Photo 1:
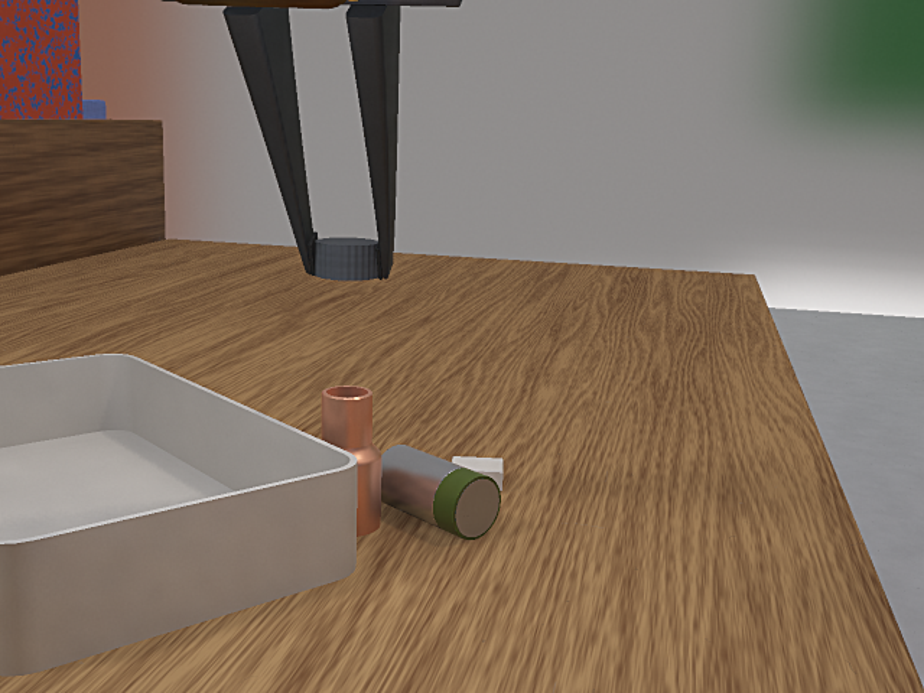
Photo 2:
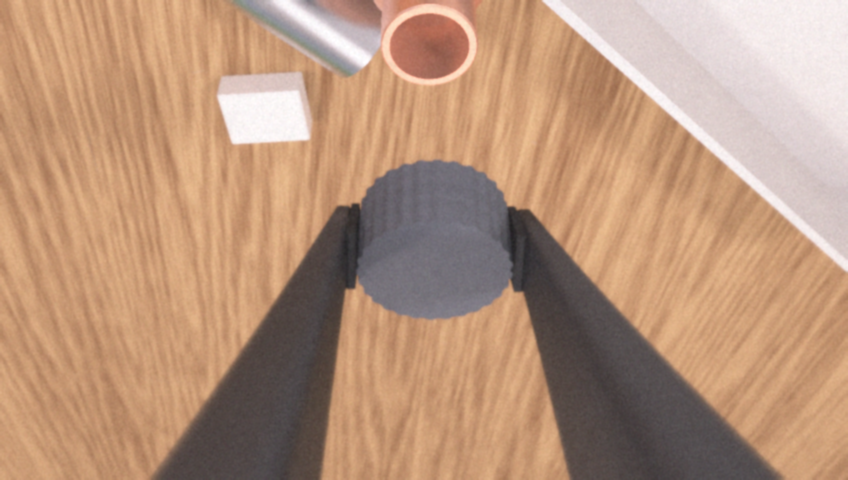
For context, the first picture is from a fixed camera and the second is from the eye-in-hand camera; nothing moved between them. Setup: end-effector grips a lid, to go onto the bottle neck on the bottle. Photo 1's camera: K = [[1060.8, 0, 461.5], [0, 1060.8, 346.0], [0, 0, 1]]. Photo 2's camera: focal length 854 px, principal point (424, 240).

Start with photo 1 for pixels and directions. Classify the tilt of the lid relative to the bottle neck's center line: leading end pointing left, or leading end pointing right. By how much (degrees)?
0°
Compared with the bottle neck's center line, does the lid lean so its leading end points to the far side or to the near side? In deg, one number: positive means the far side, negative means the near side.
0
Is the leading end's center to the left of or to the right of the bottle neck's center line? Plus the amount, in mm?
left, 0.2 mm
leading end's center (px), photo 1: (347, 275)
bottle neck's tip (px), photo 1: (347, 391)
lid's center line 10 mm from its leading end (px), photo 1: (348, 249)
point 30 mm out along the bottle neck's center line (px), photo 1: (348, 316)
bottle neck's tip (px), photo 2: (429, 47)
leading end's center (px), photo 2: (433, 213)
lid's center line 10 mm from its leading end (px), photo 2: (434, 258)
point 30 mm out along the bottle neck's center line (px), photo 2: (431, 148)
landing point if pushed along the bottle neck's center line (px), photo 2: (430, 47)
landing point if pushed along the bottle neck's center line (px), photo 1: (346, 391)
